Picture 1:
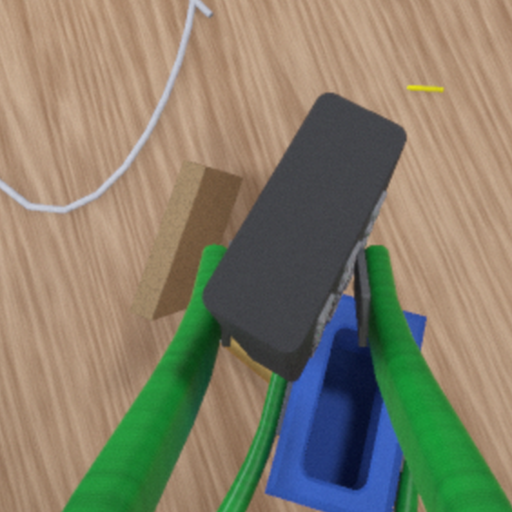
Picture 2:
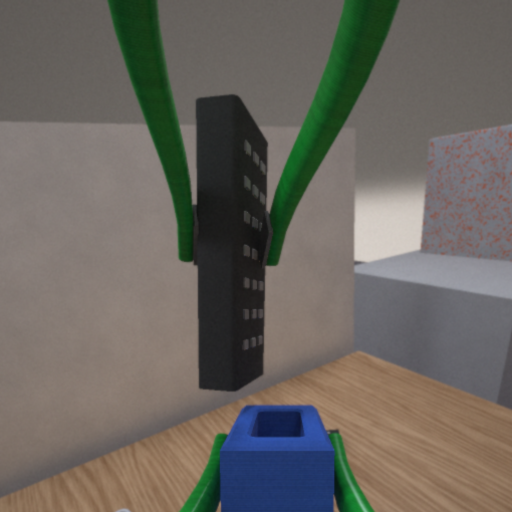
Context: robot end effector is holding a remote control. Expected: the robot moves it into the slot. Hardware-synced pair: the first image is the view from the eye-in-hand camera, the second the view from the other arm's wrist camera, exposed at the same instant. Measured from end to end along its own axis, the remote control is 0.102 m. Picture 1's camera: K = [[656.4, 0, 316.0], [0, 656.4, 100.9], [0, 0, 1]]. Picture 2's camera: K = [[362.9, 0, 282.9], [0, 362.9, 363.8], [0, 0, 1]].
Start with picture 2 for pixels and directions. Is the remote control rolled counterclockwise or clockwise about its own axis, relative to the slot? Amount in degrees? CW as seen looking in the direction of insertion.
clockwise, 13°

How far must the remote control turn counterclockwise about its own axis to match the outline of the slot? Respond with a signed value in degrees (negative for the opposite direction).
13

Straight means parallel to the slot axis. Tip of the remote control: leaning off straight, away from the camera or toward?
Away

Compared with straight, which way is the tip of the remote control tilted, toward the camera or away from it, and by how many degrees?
Away from the camera, 4°

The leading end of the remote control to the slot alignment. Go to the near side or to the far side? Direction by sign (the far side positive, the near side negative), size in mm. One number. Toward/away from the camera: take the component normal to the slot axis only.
-21.9

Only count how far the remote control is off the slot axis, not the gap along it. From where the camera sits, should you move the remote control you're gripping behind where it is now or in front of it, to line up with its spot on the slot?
In front
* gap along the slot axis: 12.6 mm
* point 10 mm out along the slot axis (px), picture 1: (352, 400)
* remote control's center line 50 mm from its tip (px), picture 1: (306, 275)
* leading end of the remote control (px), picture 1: (304, 307)
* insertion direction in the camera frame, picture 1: [-0.02, 0.49, 0.87]
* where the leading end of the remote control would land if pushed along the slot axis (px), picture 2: (234, 408)

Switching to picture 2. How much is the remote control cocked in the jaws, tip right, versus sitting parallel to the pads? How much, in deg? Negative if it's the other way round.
-1
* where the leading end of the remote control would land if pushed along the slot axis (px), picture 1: (304, 316)
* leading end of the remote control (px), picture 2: (234, 380)

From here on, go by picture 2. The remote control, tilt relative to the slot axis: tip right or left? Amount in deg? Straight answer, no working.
left, 1°

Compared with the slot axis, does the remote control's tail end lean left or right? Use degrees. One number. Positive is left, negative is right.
-1
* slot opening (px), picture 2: (278, 420)
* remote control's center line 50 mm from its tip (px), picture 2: (234, 262)

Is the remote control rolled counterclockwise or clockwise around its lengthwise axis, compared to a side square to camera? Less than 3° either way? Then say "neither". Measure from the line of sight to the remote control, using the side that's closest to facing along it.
clockwise

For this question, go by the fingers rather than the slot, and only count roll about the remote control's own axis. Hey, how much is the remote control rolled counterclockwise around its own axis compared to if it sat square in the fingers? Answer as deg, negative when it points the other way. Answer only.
-28
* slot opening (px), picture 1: (350, 404)
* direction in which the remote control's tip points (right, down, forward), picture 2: [-0.03, 0.99, 0.16]

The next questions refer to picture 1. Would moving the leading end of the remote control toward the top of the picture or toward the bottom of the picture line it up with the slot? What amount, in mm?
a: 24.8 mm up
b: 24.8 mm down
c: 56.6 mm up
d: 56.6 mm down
b

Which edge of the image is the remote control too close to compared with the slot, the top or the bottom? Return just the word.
top
